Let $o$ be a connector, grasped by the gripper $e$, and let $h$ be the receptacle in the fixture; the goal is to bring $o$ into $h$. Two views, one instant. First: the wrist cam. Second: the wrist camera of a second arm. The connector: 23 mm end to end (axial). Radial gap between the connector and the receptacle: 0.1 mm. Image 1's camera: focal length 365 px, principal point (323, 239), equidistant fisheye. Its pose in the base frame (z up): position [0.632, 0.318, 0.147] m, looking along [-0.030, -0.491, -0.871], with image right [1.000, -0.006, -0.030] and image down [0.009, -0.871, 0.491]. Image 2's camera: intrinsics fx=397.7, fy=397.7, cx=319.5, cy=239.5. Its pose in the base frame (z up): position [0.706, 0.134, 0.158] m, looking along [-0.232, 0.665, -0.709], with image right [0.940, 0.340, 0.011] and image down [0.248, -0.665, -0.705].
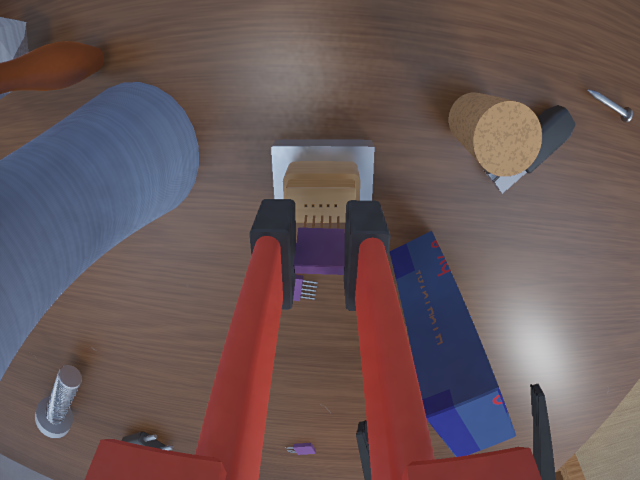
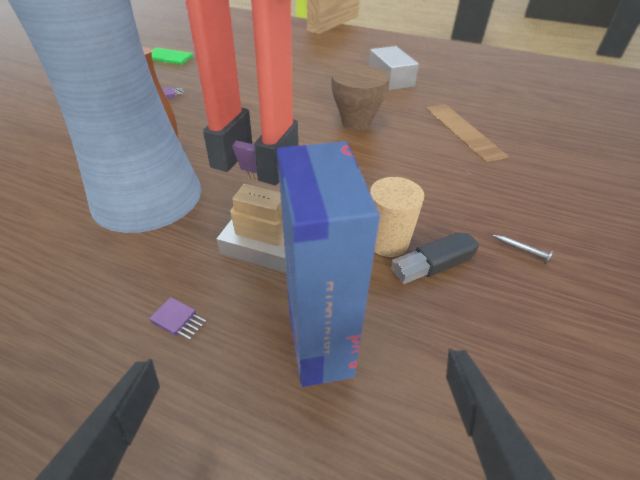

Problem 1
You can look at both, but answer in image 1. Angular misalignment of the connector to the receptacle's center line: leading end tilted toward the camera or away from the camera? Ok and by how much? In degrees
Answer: Toward, 13.9 degrees
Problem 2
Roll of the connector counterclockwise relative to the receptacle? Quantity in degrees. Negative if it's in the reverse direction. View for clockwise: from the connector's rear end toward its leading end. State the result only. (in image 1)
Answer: -1.3
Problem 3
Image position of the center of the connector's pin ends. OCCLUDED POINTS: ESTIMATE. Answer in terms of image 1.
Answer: (322, 216)
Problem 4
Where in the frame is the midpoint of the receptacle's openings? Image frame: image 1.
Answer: (320, 205)
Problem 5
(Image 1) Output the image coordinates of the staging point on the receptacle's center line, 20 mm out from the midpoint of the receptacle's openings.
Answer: (318, 234)
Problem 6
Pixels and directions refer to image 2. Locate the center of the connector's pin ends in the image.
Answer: (259, 180)
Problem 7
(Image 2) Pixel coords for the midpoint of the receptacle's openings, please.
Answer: (259, 195)
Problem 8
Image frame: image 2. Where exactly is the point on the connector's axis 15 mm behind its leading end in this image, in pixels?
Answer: (252, 158)
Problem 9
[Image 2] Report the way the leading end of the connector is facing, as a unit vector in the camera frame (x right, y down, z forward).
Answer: [0.08, 0.53, 0.85]
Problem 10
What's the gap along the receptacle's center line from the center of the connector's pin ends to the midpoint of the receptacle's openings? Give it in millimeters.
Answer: 9 mm
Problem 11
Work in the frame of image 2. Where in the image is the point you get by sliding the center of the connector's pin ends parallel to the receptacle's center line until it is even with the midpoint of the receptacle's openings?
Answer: (261, 195)
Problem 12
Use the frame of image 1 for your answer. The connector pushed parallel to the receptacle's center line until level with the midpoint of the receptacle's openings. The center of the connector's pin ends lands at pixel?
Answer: (323, 204)
